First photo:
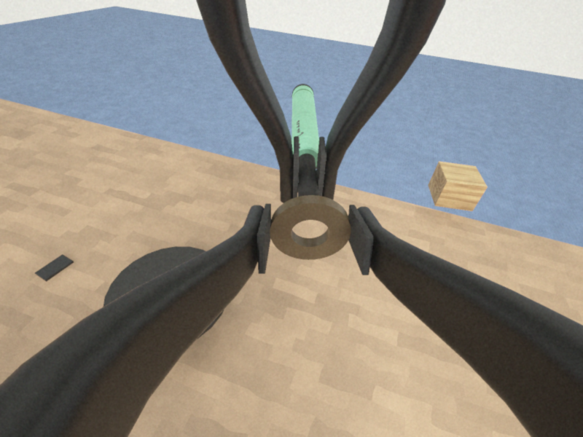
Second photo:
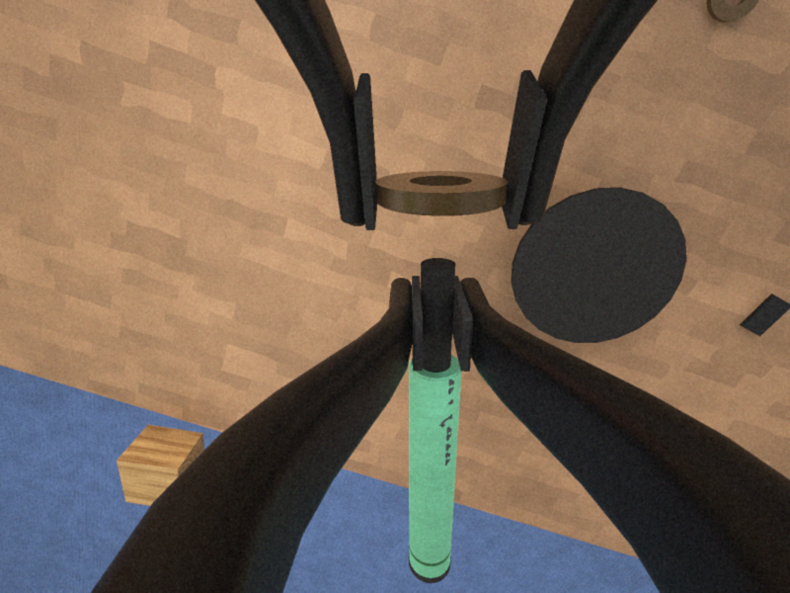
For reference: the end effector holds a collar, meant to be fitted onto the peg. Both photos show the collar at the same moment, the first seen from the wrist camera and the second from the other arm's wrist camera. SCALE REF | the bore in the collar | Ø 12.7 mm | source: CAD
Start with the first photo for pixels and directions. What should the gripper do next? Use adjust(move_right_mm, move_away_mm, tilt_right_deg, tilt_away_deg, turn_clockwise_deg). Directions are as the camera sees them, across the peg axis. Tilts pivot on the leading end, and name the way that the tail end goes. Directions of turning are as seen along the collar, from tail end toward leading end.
adjust(0.0, 0.0, 0, 0, 0)
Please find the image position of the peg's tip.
(308, 199)
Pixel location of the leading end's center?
(309, 225)
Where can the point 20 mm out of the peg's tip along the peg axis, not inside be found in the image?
(310, 238)
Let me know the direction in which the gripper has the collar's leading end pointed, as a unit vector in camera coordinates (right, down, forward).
[0.01, -0.67, 0.74]
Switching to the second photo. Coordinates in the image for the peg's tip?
(438, 263)
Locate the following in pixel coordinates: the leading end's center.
(439, 200)
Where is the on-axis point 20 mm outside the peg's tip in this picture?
(440, 170)
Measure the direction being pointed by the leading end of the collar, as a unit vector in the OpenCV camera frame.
[0.01, 0.91, 0.41]
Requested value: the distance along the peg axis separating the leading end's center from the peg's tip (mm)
13.9 mm
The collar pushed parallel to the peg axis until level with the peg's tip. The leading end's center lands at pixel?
(438, 263)
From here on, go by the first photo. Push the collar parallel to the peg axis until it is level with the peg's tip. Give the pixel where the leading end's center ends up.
(308, 199)
